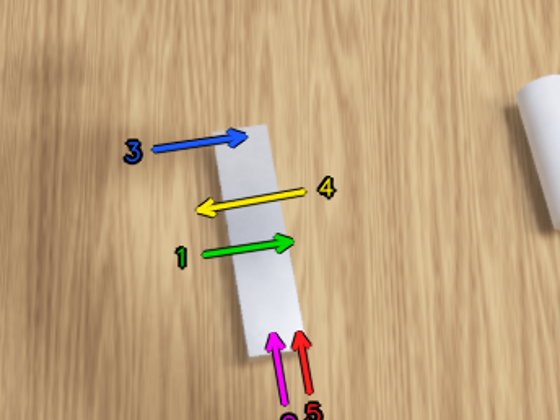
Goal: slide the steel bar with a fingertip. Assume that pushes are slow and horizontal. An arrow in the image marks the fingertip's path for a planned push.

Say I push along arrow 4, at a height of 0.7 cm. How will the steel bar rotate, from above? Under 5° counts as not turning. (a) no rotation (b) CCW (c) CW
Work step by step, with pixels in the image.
The push goes from [303, 191] to [199, 210].
In the image, it goes mostly left.
The center of mass is at [257, 241].
The push's line passes above the center of mass.
Pushing left, above the center of mass, turns it counterclockwise.
Answer: b
